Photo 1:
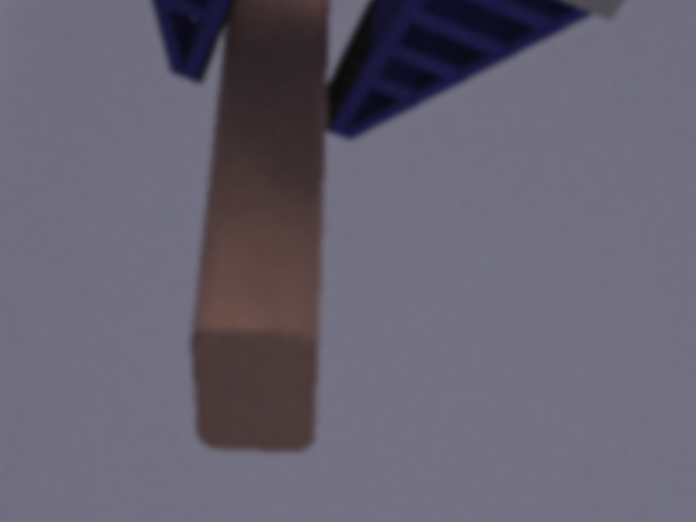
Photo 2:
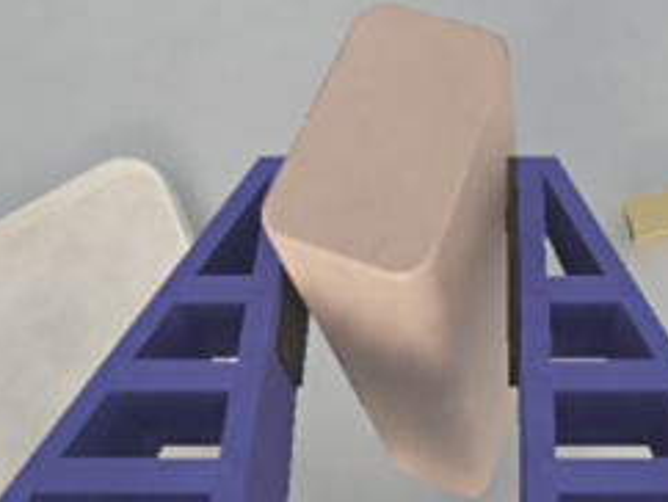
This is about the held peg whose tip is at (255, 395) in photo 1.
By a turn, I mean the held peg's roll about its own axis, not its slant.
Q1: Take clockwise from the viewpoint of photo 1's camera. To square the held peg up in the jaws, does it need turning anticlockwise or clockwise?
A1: Clockwise
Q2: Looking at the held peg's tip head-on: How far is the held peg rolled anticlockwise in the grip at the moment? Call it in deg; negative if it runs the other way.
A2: 19
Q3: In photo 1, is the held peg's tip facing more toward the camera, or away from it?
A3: Toward
